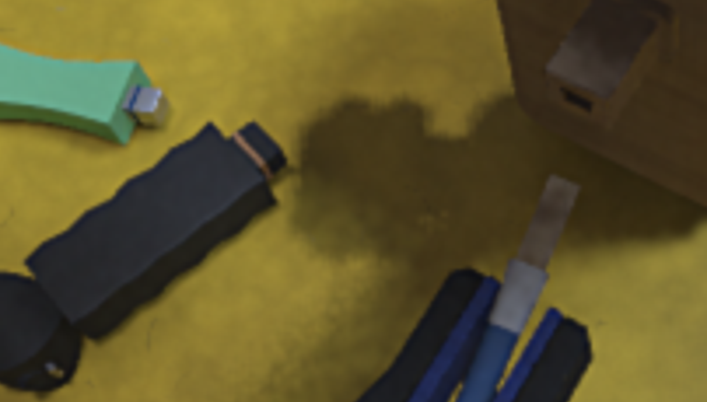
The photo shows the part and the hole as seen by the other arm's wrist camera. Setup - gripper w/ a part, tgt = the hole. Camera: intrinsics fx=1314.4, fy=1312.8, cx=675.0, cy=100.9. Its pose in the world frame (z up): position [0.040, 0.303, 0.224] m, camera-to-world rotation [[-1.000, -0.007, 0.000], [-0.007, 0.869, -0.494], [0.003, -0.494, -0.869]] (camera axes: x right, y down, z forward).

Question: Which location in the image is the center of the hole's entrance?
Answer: (576, 100)
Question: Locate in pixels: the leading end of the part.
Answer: (564, 182)
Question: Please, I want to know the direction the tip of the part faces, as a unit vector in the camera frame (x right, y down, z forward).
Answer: [0.35, -0.89, 0.30]
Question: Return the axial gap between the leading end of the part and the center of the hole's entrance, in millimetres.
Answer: 7.1 mm
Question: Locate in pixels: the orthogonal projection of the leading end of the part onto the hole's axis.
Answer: (550, 138)
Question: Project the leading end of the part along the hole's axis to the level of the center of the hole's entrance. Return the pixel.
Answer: (589, 145)
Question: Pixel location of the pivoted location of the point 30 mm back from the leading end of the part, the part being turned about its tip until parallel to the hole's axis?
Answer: (452, 354)
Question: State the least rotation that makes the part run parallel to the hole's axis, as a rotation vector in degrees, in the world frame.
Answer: [9, -5, -8]
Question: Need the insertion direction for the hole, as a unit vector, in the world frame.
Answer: [-0.47, -0.88, 0.00]
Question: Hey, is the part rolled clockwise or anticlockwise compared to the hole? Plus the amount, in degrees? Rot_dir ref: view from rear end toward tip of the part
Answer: Hard to tell from this view: probably between 56.0 deg clockwise and 4.0 deg clockwise. I'd look again from closer, or from another side.
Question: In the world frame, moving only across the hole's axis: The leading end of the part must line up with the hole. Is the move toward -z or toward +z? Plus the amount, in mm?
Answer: +z, 12.5 mm
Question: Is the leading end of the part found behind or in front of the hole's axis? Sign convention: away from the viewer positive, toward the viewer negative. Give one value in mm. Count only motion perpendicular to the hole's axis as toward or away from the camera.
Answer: 11.5
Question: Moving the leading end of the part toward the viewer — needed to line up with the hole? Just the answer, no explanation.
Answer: Yes
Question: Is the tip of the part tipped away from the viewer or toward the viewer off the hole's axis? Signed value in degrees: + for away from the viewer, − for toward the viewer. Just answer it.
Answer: -7.5
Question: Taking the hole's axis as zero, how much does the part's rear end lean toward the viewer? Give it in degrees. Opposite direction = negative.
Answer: -7.5
